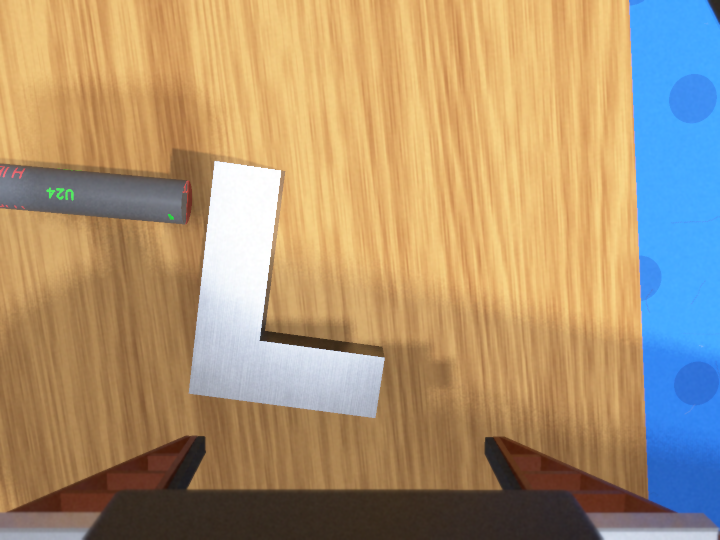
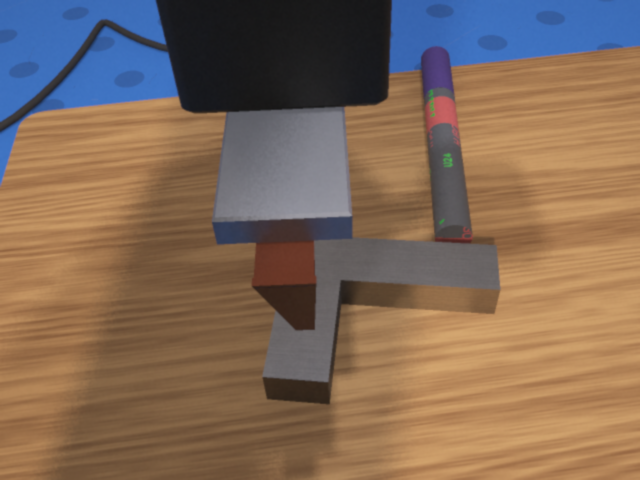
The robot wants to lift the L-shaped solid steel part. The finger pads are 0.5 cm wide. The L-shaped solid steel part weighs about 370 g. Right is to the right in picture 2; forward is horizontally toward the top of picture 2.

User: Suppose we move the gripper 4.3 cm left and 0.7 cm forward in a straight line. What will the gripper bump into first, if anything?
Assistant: Nothing
